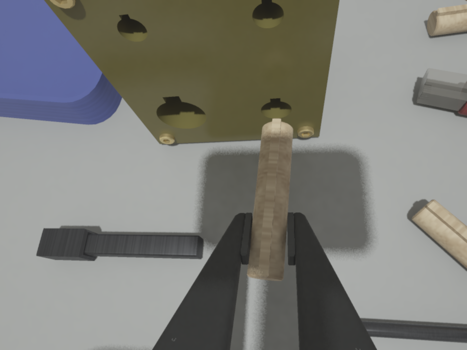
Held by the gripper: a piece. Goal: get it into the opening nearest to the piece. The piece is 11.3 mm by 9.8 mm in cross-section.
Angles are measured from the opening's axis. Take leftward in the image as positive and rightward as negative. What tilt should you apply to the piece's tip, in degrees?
5°
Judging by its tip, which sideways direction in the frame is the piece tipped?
Right
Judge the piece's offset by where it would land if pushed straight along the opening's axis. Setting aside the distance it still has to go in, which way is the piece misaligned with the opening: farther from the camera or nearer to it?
Nearer
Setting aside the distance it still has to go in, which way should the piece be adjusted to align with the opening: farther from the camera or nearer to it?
Farther
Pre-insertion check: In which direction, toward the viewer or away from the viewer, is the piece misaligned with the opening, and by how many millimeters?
Toward the viewer, 6 mm
